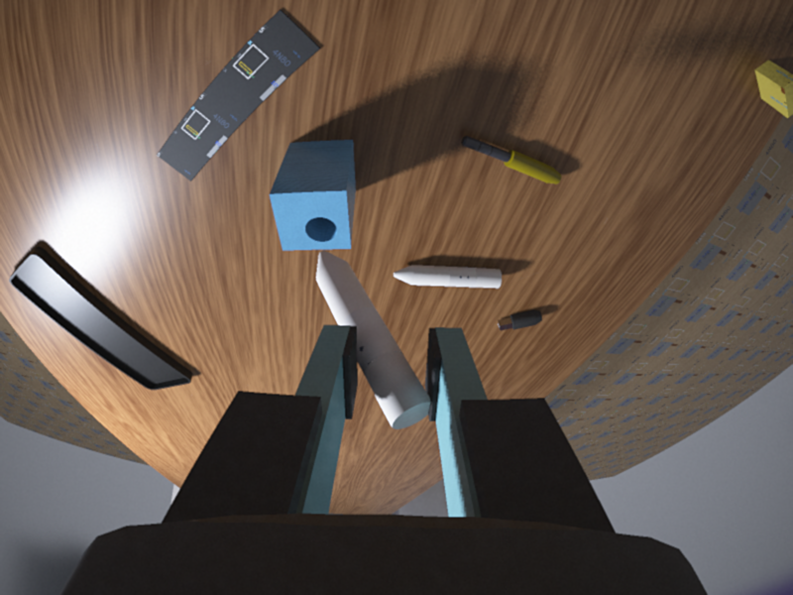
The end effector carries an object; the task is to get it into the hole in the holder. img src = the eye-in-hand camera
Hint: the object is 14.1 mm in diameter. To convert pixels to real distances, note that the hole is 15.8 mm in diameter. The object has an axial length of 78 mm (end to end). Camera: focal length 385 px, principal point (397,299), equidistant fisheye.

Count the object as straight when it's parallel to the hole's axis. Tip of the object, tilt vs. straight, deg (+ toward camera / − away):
-7°

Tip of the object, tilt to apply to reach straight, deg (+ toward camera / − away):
7°

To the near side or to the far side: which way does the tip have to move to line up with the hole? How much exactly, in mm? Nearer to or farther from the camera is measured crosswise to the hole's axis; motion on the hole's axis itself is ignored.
Far side, 13.0 mm

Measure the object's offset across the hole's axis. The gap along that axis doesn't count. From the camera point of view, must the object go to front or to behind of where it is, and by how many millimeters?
To behind, 13.0 mm

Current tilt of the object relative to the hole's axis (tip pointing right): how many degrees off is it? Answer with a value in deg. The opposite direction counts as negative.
-24

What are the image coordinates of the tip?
(323,253)

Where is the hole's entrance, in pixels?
(321,229)

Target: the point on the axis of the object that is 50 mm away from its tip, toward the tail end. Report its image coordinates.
(373,345)

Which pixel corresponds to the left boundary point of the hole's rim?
(305,227)

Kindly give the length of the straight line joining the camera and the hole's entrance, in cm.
19.0 cm

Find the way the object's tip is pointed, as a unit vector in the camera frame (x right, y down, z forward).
[-0.45, -0.68, 0.58]

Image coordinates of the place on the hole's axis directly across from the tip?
(313,274)

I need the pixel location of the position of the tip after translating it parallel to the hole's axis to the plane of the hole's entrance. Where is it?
(329,209)

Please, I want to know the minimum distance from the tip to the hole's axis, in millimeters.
13.3 mm
